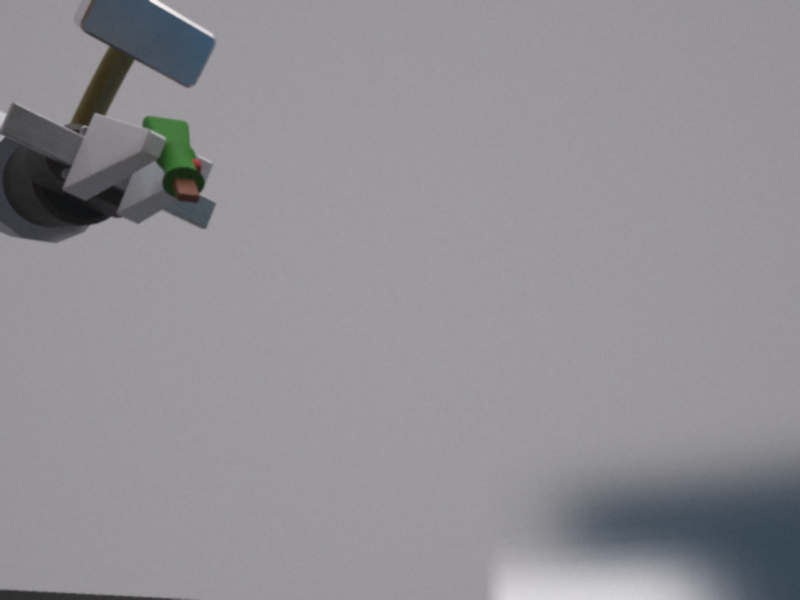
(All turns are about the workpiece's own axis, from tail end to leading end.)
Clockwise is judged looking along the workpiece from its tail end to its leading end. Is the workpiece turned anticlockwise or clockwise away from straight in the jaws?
clockwise

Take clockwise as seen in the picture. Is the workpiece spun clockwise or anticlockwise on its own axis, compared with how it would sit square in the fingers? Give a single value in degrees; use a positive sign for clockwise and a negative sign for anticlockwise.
-21

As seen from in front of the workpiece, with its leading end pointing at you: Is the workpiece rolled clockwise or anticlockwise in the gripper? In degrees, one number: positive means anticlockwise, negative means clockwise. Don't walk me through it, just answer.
+21

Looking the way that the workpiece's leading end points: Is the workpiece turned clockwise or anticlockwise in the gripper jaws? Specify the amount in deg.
clockwise, 21°
